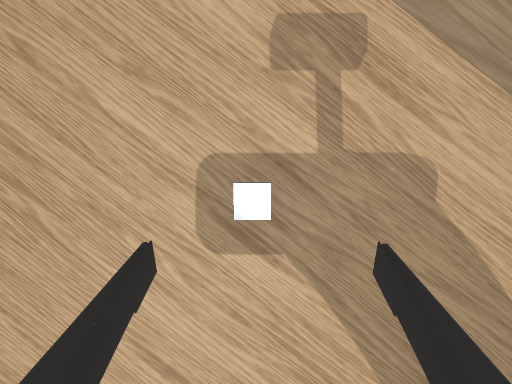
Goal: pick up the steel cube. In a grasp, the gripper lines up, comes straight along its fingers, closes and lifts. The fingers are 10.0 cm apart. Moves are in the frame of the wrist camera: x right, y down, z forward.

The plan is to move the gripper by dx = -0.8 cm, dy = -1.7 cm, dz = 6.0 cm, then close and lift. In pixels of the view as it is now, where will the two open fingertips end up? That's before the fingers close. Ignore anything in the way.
(173, 210) and (327, 211)

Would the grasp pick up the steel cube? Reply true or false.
false

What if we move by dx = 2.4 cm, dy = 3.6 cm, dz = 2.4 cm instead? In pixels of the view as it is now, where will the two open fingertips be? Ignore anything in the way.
(214, 314) and (403, 316)

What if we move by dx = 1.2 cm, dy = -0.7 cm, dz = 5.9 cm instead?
(203, 227) and (358, 227)
